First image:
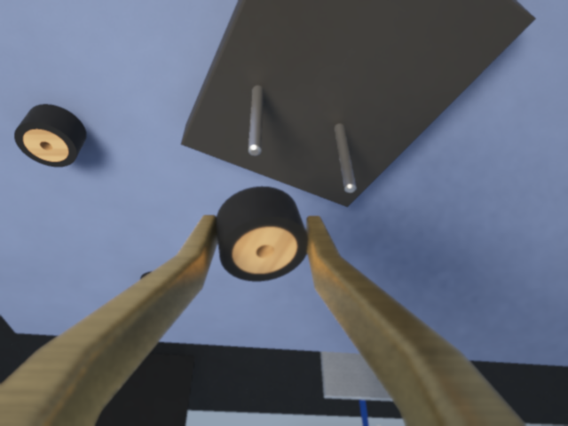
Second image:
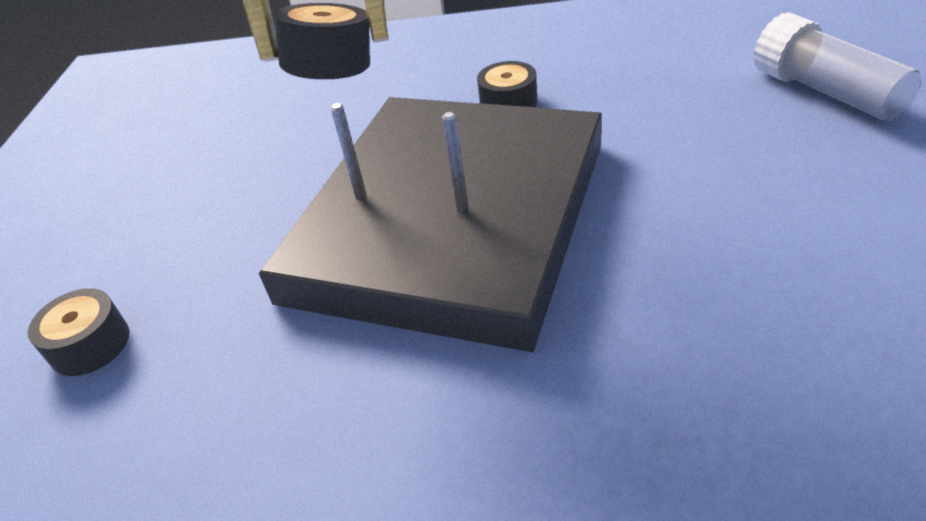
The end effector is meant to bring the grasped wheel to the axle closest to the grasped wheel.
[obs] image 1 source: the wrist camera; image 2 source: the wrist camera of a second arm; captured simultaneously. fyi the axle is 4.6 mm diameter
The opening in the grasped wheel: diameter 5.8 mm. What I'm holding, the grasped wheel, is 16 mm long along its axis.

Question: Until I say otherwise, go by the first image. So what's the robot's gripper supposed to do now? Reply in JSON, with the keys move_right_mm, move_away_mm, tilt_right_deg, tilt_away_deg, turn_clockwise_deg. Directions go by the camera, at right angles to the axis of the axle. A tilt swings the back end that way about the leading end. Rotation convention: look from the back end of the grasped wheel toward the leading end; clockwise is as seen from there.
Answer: {"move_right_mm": -2.0, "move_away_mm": -11.6, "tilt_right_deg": -10, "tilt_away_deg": 10, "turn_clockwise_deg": 0}
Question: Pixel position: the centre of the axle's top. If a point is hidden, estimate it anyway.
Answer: (254, 152)
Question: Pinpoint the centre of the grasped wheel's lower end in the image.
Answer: (257, 218)
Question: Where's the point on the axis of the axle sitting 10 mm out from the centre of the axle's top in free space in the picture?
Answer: (253, 171)
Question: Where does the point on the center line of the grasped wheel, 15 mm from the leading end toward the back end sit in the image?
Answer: (264, 249)
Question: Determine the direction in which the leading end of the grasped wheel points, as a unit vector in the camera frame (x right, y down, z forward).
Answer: [-0.19, -0.63, 0.76]
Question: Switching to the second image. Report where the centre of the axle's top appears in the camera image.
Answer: (336, 105)
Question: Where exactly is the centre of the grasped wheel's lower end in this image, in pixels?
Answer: (325, 65)
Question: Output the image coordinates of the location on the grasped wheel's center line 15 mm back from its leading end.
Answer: (322, 16)
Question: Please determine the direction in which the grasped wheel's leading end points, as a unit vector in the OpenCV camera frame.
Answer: [-0.05, 0.84, 0.54]
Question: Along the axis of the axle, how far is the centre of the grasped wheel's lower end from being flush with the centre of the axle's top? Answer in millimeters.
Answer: 21 mm
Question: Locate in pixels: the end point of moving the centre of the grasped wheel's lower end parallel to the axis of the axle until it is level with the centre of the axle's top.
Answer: (340, 122)
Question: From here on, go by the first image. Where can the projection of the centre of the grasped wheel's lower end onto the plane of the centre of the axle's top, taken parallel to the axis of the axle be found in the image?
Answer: (259, 176)
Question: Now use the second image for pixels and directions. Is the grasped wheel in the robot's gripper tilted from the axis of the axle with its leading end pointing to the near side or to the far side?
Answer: Near side
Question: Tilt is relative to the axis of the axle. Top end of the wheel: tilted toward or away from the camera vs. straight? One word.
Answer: away
